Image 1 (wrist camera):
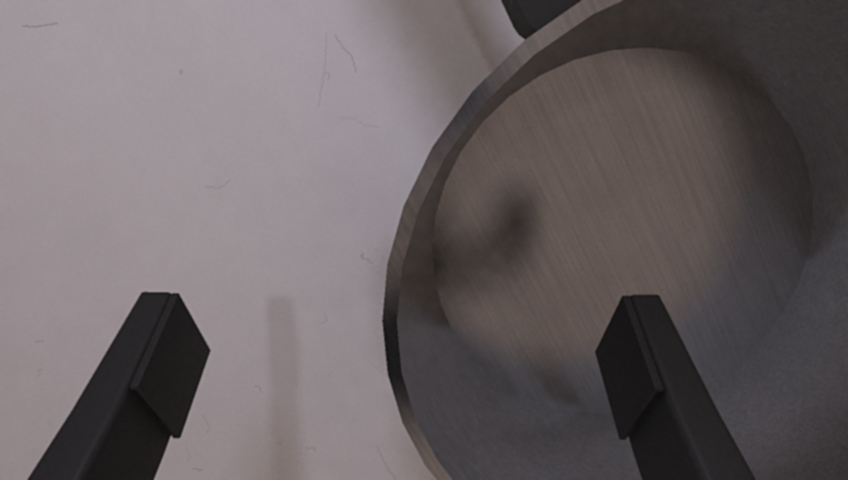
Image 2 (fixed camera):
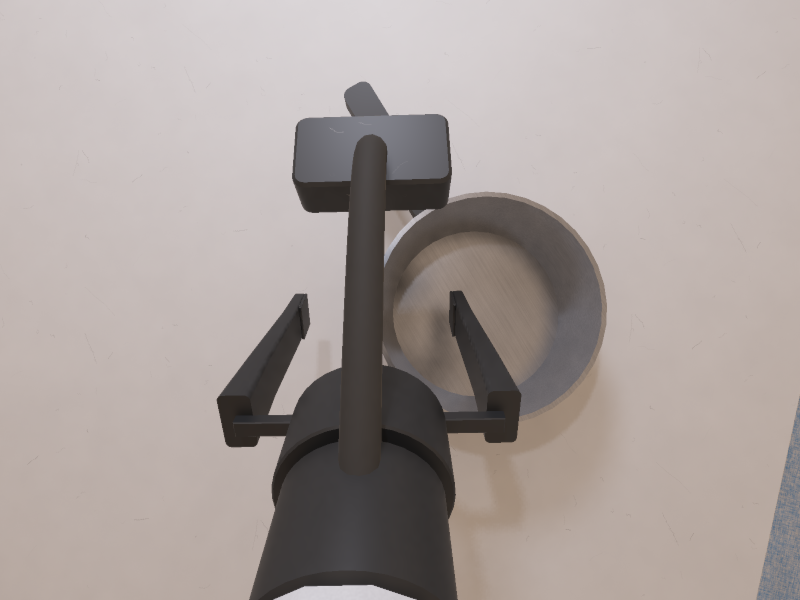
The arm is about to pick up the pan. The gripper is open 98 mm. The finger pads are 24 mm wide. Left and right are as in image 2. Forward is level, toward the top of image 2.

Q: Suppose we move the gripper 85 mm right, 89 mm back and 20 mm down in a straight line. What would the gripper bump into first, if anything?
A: The pan
